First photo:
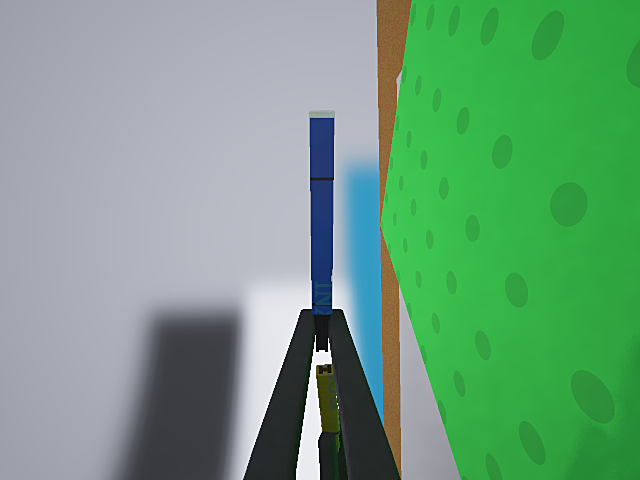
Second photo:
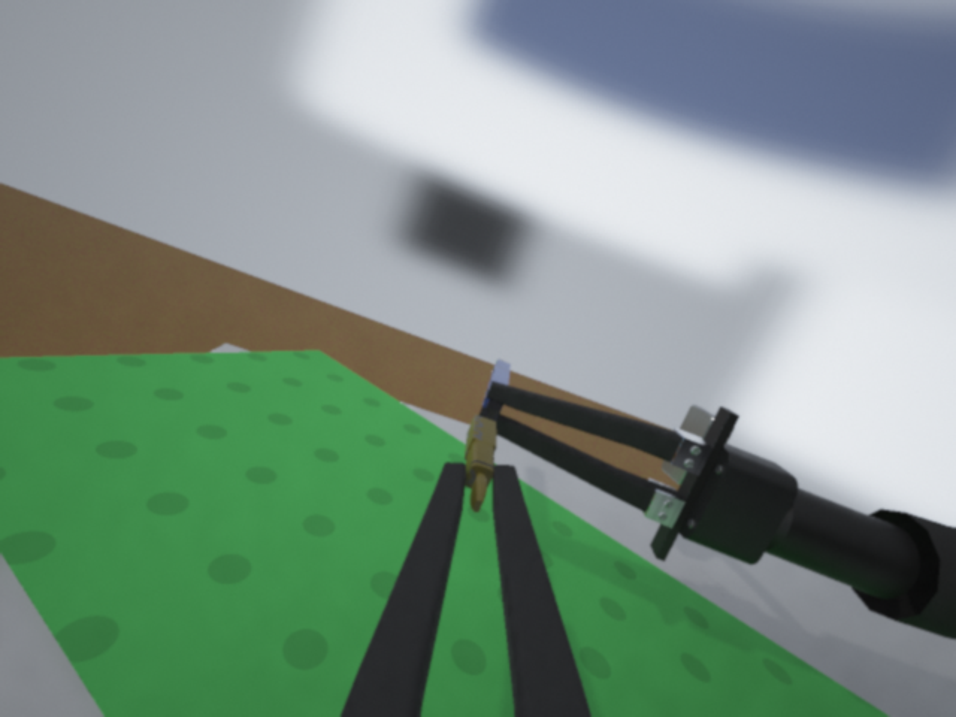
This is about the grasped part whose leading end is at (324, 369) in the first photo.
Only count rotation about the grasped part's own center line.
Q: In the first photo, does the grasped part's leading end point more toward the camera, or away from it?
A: toward
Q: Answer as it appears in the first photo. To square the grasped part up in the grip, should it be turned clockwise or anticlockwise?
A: clockwise
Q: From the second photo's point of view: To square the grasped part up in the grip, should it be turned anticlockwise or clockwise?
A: anticlockwise
